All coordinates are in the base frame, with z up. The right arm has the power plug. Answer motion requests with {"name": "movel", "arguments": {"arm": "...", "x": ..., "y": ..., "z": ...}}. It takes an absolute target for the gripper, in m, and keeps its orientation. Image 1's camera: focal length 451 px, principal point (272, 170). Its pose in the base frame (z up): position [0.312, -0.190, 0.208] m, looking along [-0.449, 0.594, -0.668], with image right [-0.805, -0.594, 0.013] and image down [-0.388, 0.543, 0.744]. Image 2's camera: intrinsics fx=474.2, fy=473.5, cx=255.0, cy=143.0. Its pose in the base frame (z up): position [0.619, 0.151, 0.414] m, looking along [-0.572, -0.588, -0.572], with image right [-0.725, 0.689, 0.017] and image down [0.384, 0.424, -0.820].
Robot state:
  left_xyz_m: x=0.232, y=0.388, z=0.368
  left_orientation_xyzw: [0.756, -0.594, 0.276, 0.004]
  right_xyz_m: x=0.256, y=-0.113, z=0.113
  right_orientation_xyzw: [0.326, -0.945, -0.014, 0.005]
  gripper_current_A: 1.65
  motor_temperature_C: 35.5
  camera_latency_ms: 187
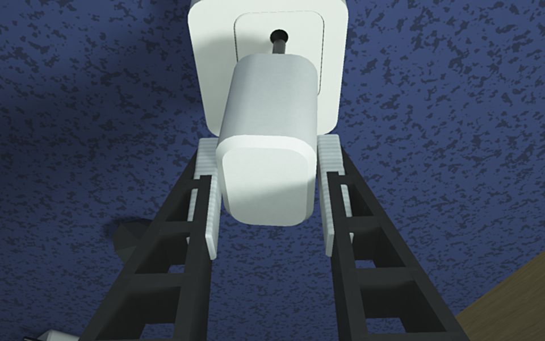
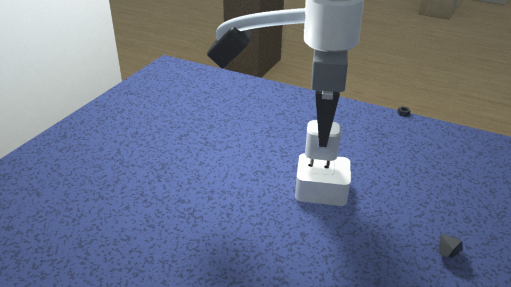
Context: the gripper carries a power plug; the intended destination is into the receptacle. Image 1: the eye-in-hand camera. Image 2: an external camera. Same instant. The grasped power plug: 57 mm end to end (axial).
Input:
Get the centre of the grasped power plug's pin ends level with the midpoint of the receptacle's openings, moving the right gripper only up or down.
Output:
{"name": "movel", "arguments": {"arm": "right", "x": 0.256, "y": -0.113, "z": 0.111}}

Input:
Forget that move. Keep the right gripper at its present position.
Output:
{"name": "movel", "arguments": {"arm": "right", "x": 0.256, "y": -0.113, "z": 0.113}}
